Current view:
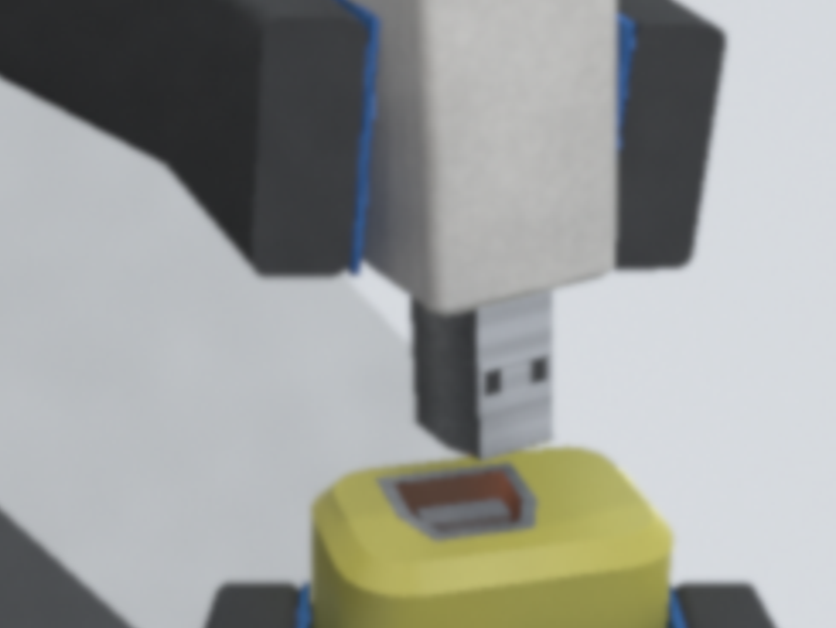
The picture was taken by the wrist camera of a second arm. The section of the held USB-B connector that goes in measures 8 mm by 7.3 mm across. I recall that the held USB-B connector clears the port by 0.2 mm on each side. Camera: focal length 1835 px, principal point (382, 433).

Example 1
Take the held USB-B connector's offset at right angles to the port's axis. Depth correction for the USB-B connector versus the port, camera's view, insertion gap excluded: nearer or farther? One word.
farther
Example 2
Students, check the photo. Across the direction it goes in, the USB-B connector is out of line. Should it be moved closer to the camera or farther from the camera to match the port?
Farther
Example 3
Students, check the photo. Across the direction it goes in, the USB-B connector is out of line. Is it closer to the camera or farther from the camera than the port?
Closer
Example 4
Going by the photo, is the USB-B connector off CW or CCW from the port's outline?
It's off 11.1° CCW.
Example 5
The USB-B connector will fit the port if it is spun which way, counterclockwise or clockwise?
clockwise
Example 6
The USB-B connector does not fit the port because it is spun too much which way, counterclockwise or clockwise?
counterclockwise
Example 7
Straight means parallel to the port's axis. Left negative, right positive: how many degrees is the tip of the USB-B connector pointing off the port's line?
3.8°
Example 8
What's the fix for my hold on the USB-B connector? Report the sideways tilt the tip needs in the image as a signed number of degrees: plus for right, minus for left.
-3.8°
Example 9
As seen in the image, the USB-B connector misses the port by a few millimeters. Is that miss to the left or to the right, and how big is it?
To the right, 2 mm
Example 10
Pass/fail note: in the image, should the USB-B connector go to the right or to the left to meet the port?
To the left
